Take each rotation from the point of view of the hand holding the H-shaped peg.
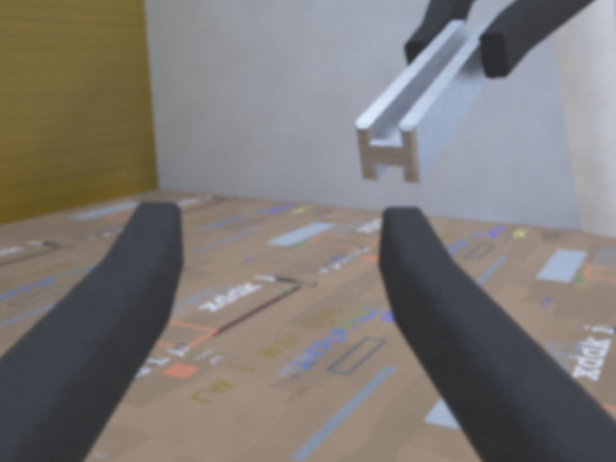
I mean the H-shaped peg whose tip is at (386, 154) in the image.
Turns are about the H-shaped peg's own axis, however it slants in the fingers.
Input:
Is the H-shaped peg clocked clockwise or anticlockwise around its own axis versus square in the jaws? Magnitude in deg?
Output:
Anticlockwise, 7°
